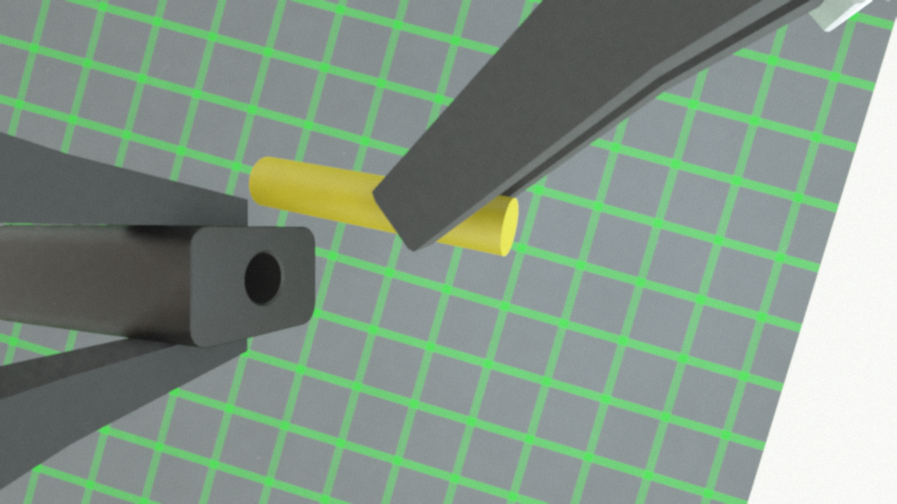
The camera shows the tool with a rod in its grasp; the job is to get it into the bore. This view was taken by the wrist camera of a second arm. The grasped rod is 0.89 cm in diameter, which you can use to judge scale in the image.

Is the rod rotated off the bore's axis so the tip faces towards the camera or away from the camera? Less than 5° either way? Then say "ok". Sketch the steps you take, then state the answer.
If it were straight, the rod would be seen about 47° from end-on
It's seen about 50° from end-on
Its tail end leans 50 - 47 = 3° away from the camera, so its tip points towards the camera
So: ok
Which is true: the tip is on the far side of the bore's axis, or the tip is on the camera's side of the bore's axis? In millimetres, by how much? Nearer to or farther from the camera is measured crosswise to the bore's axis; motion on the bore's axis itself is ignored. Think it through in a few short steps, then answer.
Tip at [266, 181], bore at [265, 278]
Gap along the axis ≈ 1.0 mm
Pushed straight in, it lands at [262, 181]
Its miss has a component of 3.6 px towards the camera
Scale that way ≈ 4.01 px/mm
Offset = 3.6 / 4.01 = 0.9 mm
So: Camera's side, 0.9 mm
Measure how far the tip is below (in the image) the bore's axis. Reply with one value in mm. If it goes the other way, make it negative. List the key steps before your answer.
Tip at [266, 181], bore at [265, 278]
Gap along the axis ≈ 1.0 mm
Pushed straight in, it lands at [262, 181]
Its miss has a component of 96.7 px up in the image
Scale that way ≈ 5.5 px/mm
Offset = 96.7 / 5.5 = 17.6 mm
So: -17.6
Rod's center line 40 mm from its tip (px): [476, 220]
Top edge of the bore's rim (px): [265, 252]
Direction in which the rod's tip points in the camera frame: [-0.92, -0.19, 0.33]
